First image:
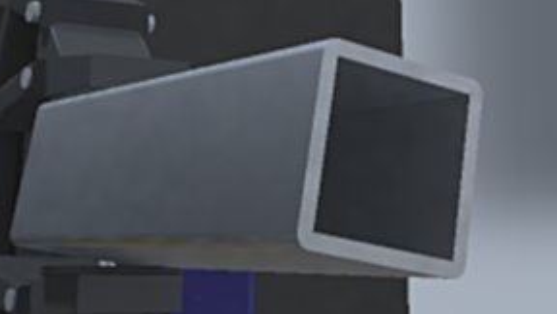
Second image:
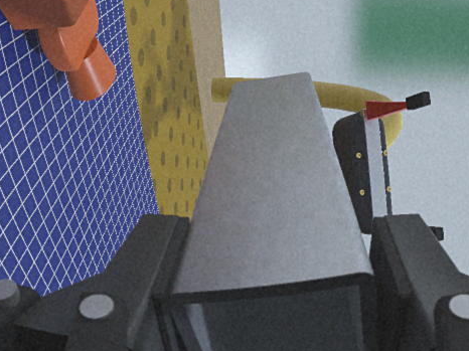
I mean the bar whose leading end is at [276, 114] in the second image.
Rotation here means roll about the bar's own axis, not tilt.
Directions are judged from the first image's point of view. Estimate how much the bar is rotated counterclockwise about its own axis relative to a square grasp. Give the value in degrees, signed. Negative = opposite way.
-9
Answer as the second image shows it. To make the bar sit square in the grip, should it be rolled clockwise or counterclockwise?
Clockwise
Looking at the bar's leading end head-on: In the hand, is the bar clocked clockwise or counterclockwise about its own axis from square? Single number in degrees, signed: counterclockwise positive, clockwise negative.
-9
